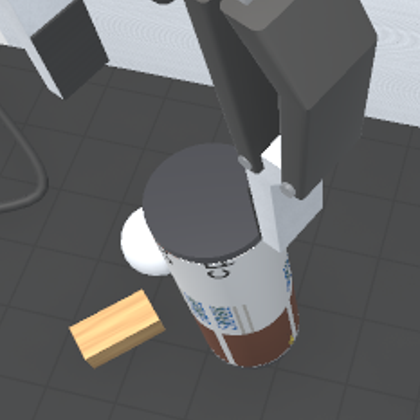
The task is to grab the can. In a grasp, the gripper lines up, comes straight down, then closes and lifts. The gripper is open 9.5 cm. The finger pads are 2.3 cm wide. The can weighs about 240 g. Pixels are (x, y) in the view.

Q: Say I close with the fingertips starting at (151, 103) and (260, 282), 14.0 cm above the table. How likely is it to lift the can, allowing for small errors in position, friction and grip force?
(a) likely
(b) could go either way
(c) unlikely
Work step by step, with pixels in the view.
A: Way in: clear.
Between the pads: nothing. They close 0.6 cm short of it.
Answer: c
